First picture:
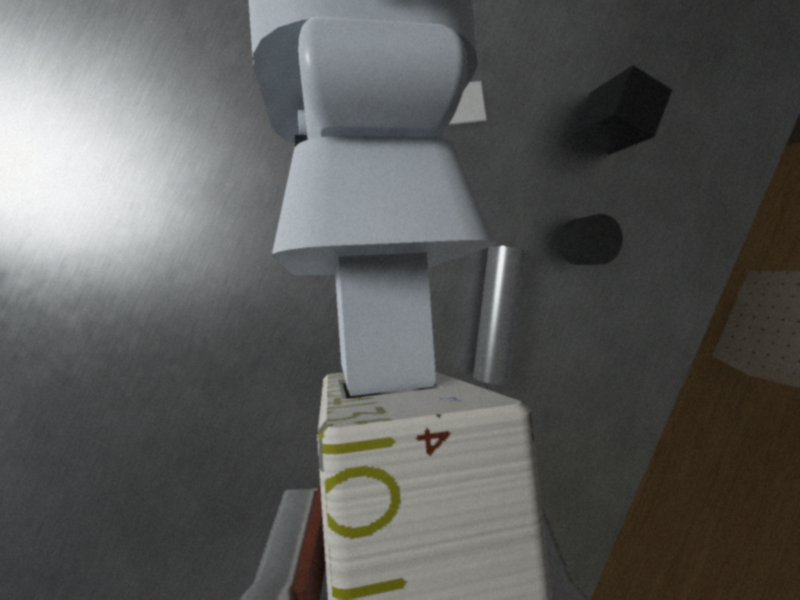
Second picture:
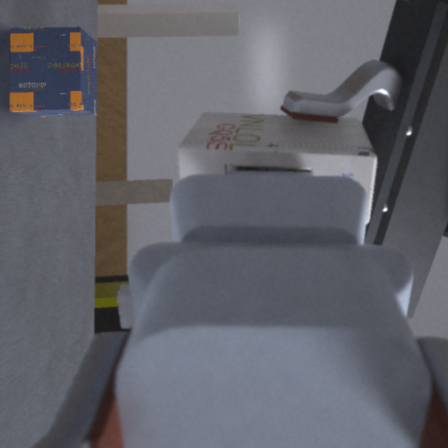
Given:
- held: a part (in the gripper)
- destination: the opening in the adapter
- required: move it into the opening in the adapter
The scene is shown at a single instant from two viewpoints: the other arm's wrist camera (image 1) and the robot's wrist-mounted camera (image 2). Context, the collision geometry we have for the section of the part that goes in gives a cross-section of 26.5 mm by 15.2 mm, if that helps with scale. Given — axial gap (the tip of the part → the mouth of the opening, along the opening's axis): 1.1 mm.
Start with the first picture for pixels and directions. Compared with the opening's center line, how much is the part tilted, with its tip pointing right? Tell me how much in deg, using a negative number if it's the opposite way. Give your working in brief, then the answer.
Tip at [382, 377]
50 mm back along its center line: [365, 133]
If it were straight, that would be at [363, 141]
The difference has a component of 2.7 px right
At about 4.78 px/mm, that's 2.7 / 4.78 = 0.6 mm
Its rear end leans asin(0.6 / 50) = 1° that way, so its tip points left
Answer: -1
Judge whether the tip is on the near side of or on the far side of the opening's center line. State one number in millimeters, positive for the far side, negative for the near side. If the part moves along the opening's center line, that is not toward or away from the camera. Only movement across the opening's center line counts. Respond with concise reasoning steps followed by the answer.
The first picture: tip at [382, 377], opening at [382, 382]
The second picture: tip at [267, 191], opening at [268, 189]
Let g be the gap along the axis, d the offset away from the first picture's camera, and s the offset to the right in the first picture
s ≈ 0.0 mm
In the first picture it looks 1.1 mm out along the axis: 0.99 g + 0.13 d = 1.1
In the second picture it looks -0.1 mm across the axis (right is positive): -1.0 d + 0.02 s = -0.1
Solving: g = 1.1 mm, d = 0.1 mm
Answer: 0.1
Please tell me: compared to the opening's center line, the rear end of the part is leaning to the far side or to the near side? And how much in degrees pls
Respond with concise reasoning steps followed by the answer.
If it were straight, the part would be seen about 83° from end-on
It's seen about 79° from end-on
Its rear end leans 83 - 79 = 4° to the near side, so its tip points to the far side
Answer: 4° to the near side
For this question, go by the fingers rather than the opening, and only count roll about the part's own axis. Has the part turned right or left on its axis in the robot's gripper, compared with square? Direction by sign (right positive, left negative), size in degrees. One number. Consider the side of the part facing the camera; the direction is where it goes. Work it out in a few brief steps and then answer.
Across its tip, its midline runs from [346, 381] to [416, 373]
Square in the fingers, that would run from [346, 381] to [416, 373]
So it's rolled about 0°
Answer: 0
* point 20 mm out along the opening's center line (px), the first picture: [374, 285]
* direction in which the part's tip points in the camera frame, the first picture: [0.07, 1.00, 0.00]
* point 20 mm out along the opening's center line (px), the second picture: [263, 224]
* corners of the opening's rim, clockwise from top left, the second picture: [227, 166], [310, 170], [307, 212], [228, 208]
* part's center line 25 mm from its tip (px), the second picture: [268, 236]
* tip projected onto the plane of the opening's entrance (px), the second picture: [267, 189]
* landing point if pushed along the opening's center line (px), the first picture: [382, 382]
